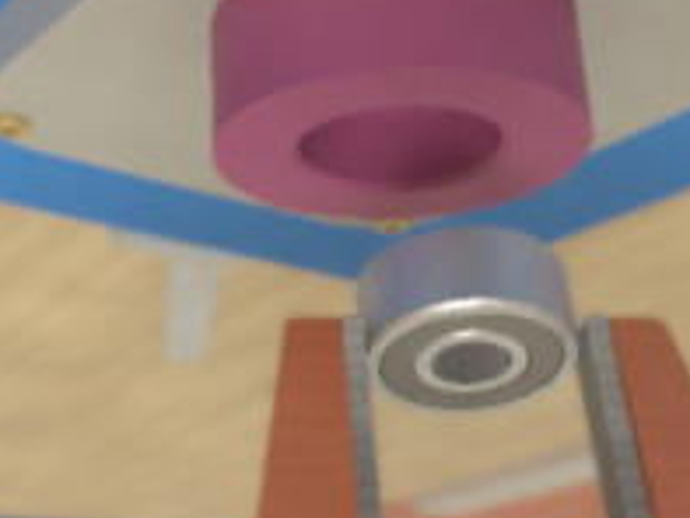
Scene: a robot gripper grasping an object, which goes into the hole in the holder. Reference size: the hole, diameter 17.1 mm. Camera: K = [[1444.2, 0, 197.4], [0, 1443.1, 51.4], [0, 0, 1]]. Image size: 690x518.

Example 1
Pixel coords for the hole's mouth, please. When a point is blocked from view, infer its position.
[399, 152]
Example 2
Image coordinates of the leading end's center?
[460, 288]
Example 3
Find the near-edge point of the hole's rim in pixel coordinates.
[394, 109]
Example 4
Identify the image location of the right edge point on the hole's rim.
[502, 145]
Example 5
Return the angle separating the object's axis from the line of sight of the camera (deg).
57 degrees
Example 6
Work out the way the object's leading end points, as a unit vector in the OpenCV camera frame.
[0.00, -0.73, 0.68]
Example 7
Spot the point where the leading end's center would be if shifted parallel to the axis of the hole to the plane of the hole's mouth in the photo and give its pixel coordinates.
[448, 151]
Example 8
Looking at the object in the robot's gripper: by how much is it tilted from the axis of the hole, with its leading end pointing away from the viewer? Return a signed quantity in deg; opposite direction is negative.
+15
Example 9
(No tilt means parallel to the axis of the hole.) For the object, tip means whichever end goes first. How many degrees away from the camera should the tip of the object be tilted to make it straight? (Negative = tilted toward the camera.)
-15°
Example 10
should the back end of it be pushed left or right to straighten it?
left
